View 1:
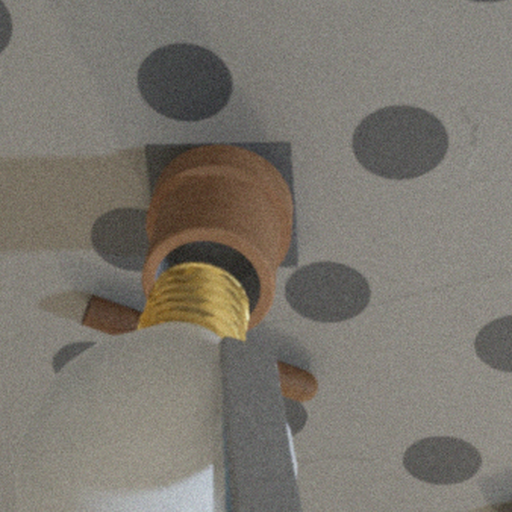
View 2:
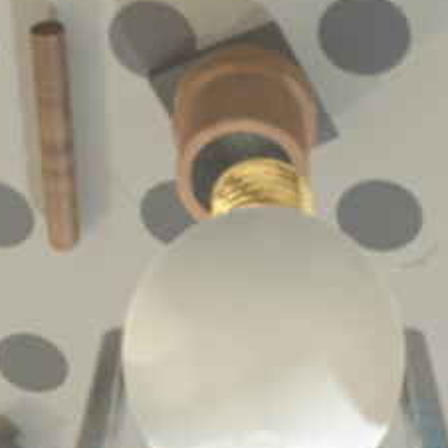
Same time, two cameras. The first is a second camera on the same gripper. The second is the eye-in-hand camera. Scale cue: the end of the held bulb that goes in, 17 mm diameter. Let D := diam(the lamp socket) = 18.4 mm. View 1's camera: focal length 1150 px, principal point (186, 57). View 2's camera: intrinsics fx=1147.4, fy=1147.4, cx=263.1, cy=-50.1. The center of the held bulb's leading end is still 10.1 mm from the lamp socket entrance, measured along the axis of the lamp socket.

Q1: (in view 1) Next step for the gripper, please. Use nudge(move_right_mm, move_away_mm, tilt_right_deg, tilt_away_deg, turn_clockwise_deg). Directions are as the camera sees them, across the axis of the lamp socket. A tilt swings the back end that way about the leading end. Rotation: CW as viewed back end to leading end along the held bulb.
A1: nudge(0.8, 3.6, 2, 1, 0)
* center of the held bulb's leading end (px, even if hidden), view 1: (199, 303)
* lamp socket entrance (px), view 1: (207, 285)
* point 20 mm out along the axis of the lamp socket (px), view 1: (193, 360)
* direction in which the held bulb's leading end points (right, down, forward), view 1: [0.16, -0.39, 0.91]
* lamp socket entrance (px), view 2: (242, 178)
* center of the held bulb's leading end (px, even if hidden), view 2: (261, 201)
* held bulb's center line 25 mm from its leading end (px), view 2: (262, 289)
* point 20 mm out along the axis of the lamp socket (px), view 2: (240, 244)
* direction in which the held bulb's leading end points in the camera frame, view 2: [-0.01, -0.30, 0.95]
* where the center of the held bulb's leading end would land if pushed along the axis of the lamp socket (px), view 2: (261, 169)
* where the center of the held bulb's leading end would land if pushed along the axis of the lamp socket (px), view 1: (206, 267)
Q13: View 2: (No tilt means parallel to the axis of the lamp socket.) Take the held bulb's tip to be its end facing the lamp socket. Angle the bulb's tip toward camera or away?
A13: toward
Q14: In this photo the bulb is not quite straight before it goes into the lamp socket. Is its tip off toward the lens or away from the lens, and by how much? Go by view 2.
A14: Away from the lens, 2°
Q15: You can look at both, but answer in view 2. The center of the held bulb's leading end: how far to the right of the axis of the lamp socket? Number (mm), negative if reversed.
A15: 3.3
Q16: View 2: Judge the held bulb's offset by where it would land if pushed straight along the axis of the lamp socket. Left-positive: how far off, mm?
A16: -3.3 mm
